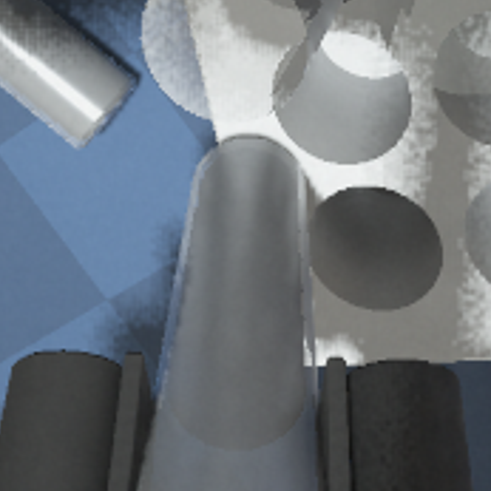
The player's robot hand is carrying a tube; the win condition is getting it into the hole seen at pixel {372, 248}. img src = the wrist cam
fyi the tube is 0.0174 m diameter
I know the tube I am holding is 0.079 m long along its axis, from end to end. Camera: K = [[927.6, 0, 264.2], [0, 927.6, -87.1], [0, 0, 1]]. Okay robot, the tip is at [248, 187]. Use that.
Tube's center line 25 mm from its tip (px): [243, 284]
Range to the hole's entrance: 15.2 cm
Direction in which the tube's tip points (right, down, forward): [0.01, -0.21, 0.98]
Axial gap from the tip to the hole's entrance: 1.9 mm
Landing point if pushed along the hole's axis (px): [251, 181]

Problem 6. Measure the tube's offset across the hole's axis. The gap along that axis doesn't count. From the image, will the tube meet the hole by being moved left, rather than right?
No

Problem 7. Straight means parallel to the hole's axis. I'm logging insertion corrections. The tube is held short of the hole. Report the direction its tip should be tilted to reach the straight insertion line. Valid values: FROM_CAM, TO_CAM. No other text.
TO_CAM

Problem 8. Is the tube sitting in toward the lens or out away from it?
in

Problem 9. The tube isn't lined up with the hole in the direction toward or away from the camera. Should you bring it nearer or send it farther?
Farther
